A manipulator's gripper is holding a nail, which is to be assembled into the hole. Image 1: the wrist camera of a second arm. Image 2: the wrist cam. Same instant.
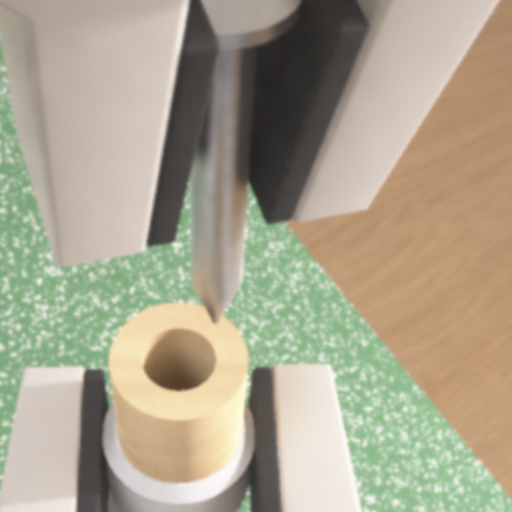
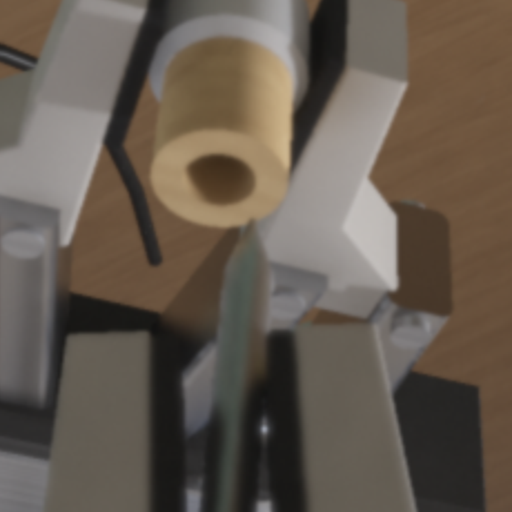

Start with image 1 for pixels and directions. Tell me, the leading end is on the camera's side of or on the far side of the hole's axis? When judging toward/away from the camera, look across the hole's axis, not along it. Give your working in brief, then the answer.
Image 1: leading end at [215, 321], hole at [179, 359]
Image 2: leading end at [253, 220], hole at [219, 180]
Let g be the gap along the axis, d the offset away from image 1's camera, and s the offset to the right in image 1
s ≈ 3.1 mm
In image 1 it looks 3.2 mm out along the axis: 0.54 g + 0.84 d - 0.03 s = 3.2
In image 2 it looks 3.2 mm out along the axis: 0.71 g - 0.68 d + 0.18 s = 3.2
Solving: g = 4.6 mm, d = 0.9 mm
So: far side
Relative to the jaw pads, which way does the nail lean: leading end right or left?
right
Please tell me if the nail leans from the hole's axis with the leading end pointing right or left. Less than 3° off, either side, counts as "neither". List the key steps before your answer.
Leading end at [215, 321]
30 mm back along its center line: [222, 34]
If it were straight, that would be at [230, 32]
The difference has a component of 8.0 px left
At about 16.86 px/mm, that's 8.0 / 16.86 = 0.5 mm
Its tail end leans asin(0.5 / 30) = 1° that way, so its leading end points right
So: neither
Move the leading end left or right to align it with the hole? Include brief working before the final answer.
Leading end at [215, 321], hole at [179, 359]
Gap along the axis ≈ 4.6 mm
Pushed straight in, it lands at [214, 350]
Its miss has a component of 34.8 px right
Scale that way ≈ 11.29 px/mm
Offset = 34.8 / 11.29 = 3.1 mm
So: left
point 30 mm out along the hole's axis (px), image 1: [178, 101]
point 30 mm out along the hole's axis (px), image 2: [193, 467]
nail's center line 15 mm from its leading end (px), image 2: [241, 358]
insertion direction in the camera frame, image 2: [0.03, -0.75, 0.66]
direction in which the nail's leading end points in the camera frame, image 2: [0.05, -0.75, 0.66]
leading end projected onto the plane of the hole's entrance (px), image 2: [255, 182]
